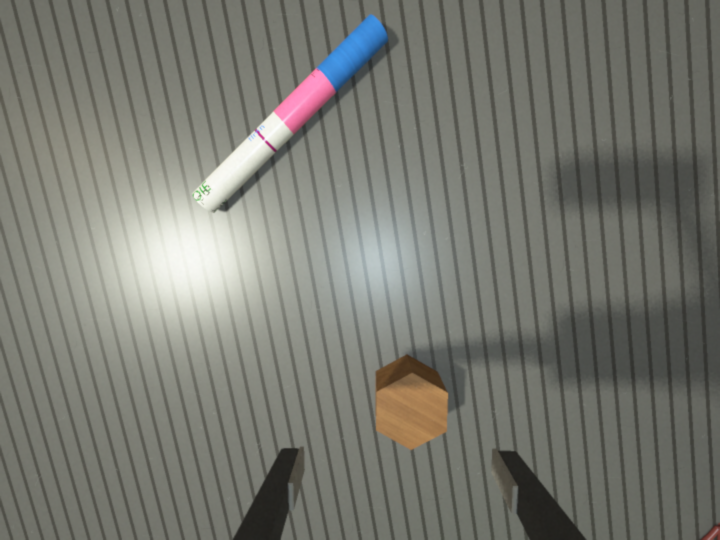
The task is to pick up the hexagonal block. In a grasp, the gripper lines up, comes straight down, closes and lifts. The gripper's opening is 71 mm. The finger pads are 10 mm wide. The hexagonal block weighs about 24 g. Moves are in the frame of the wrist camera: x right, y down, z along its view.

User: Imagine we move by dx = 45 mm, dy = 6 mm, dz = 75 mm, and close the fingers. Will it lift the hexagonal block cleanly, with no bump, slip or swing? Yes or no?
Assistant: No

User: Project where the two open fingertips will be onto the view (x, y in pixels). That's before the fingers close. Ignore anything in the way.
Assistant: [399, 400] and [519, 400]

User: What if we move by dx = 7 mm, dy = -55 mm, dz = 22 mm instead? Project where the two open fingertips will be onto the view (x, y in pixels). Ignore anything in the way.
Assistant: [328, 308] and [489, 308]

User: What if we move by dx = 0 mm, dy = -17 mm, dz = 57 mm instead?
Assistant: [321, 370] and [451, 371]

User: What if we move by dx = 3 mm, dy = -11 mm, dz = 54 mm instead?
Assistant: [325, 384] and [458, 385]
